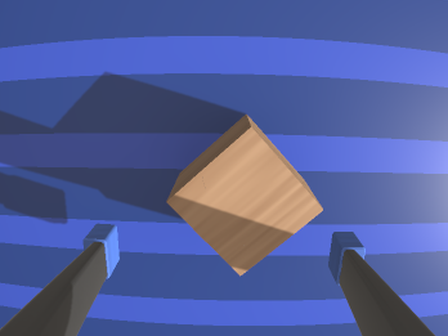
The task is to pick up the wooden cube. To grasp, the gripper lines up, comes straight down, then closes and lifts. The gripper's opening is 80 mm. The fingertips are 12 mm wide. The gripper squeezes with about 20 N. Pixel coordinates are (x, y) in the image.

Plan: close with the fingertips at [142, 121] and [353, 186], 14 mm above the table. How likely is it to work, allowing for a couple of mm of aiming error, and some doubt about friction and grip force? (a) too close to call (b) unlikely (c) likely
a
